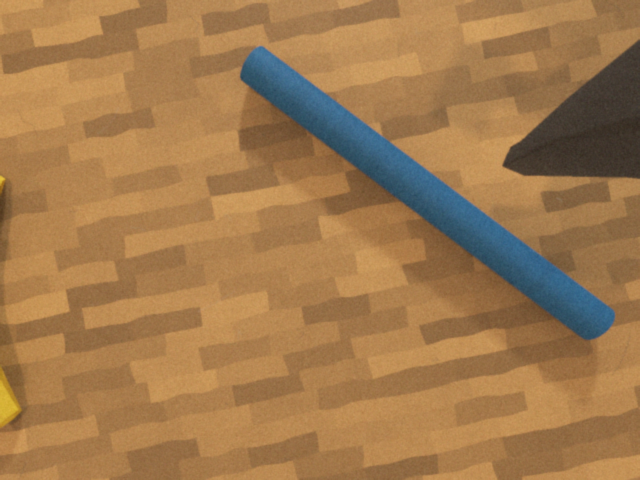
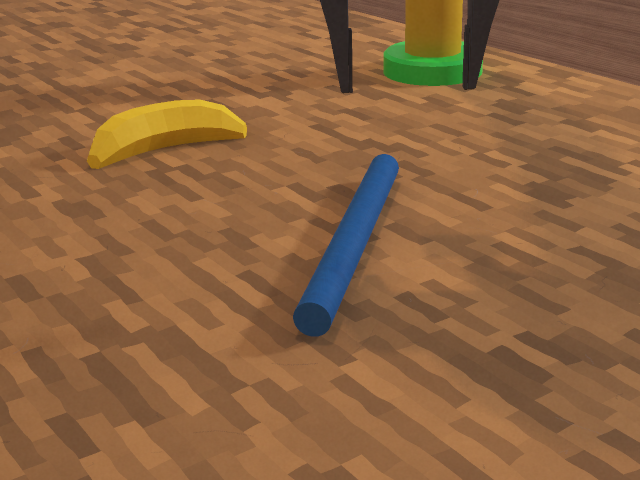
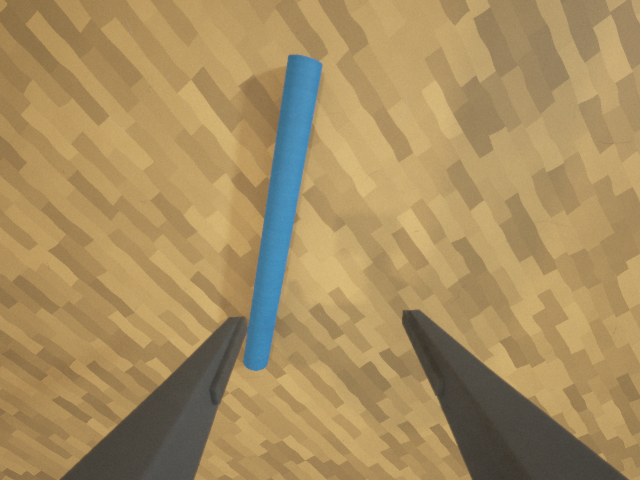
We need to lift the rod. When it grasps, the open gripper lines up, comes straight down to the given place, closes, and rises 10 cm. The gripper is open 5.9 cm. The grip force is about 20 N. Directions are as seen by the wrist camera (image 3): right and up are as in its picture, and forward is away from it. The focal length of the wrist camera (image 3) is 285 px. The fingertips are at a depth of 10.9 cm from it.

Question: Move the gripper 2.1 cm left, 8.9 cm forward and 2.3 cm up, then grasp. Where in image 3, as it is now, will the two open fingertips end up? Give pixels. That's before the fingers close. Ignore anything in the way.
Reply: [250, 251] and [334, 248]

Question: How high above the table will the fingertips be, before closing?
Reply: 0.2 cm

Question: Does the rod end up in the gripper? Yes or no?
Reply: Yes

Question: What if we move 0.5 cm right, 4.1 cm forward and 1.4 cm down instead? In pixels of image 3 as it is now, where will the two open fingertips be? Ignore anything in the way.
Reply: [276, 326] and [389, 321]

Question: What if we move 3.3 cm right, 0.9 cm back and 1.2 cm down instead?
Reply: [336, 365] and [504, 358]

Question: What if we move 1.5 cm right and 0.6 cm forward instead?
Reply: [289, 317] and [435, 312]

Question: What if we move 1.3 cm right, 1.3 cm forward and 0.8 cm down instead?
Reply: [286, 333] and [424, 328]

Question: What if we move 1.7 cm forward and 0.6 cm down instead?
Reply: [257, 325] and [390, 320]

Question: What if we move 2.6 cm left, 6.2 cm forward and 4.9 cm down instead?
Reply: [229, 374] and [327, 370]

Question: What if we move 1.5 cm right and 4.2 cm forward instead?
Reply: [296, 299] and [407, 294]
